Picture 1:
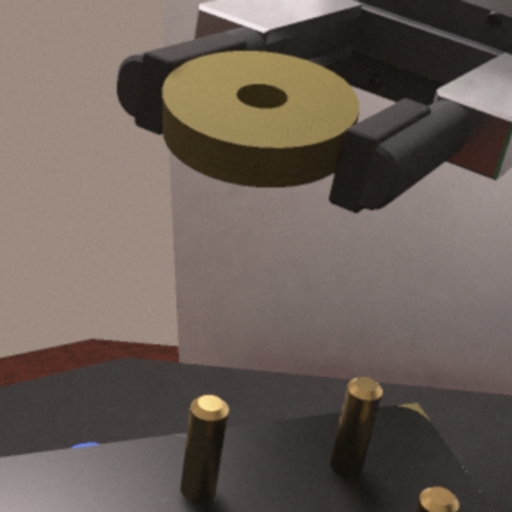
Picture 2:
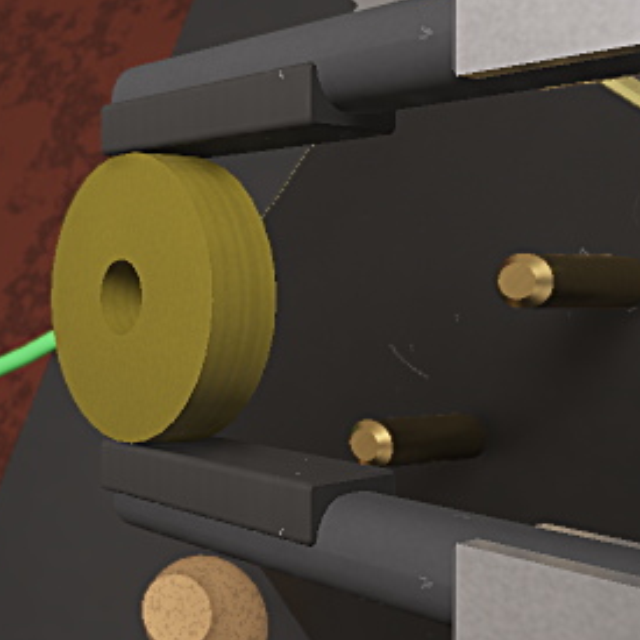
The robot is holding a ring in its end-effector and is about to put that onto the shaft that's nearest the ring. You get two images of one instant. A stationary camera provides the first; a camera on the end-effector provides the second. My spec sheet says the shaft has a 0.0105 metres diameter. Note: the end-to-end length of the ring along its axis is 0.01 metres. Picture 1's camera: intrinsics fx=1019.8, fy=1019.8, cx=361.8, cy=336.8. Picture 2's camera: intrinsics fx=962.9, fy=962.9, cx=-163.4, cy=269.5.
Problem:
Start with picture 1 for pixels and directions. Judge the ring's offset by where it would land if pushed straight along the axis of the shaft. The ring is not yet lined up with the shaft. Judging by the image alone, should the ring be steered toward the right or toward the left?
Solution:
Toward the left

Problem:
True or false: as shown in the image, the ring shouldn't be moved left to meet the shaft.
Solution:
False

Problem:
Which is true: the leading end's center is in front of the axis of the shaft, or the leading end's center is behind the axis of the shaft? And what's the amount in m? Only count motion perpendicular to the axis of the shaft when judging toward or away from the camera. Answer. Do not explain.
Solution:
in front, 0.002 m

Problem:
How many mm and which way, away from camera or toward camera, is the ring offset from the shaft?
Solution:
2 mm toward the camera.

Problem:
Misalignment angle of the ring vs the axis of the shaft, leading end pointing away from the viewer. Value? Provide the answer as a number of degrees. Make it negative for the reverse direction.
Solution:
6

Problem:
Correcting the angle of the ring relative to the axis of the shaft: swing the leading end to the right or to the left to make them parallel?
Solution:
left

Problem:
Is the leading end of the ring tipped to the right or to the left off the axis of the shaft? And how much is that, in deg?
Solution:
right, 4°
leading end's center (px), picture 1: [259, 135]
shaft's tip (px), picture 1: [210, 402]
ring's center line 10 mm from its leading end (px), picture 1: [262, 96]
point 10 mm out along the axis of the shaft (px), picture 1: [214, 374]
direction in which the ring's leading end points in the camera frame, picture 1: [-0.12, 0.75, 0.65]
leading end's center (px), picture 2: [178, 297]
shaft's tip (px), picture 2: [516, 281]
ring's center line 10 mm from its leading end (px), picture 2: [121, 296]
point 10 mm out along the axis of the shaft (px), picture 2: [481, 280]
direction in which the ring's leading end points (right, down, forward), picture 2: [0.96, 0.02, 0.26]
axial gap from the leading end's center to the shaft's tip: 0.081 m
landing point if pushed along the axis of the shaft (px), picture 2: [514, 297]
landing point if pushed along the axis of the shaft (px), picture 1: [219, 407]

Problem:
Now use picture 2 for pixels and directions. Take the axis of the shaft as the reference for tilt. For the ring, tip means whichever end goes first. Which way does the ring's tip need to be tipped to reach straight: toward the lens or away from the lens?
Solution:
Away from the lens, by 8°.
